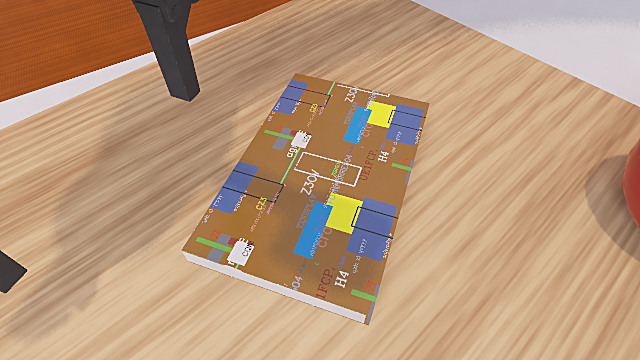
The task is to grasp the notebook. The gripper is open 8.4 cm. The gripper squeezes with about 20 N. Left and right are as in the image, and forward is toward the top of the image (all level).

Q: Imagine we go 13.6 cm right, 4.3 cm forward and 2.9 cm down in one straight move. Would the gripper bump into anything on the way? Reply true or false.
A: false
